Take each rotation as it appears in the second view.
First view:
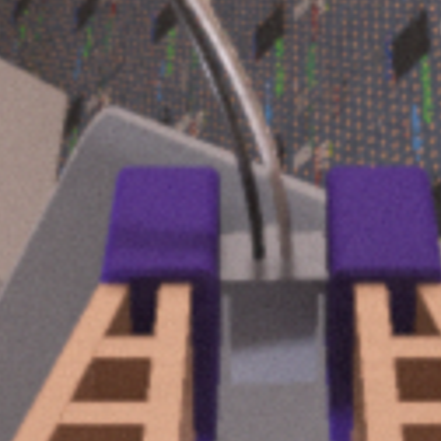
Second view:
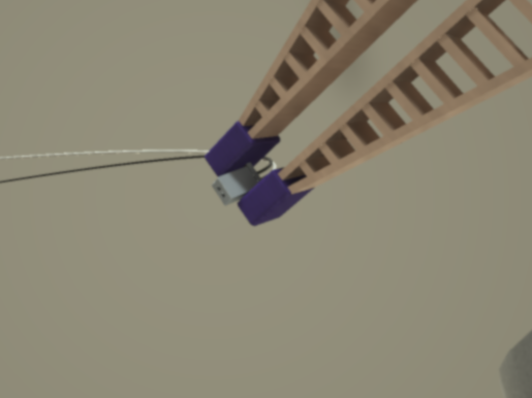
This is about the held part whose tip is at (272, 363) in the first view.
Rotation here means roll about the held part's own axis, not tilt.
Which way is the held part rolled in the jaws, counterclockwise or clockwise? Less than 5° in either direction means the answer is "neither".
neither
